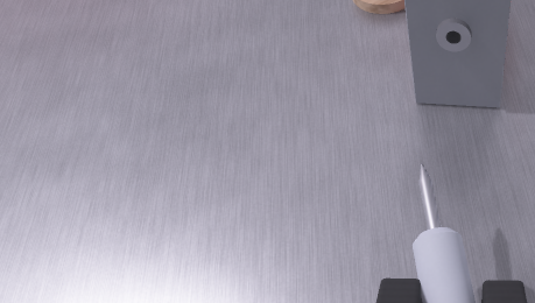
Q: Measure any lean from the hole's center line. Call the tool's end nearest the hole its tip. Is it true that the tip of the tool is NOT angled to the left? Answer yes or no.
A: no
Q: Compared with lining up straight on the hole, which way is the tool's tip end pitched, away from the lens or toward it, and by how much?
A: Toward the lens, 8.7°
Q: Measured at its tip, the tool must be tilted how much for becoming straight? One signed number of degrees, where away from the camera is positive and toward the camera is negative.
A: +8.7°
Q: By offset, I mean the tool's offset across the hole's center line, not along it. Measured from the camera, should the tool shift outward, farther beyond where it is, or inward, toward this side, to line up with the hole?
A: Inward
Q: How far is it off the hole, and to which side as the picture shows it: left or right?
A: 3.7 mm to the left
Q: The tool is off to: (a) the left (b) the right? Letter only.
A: a
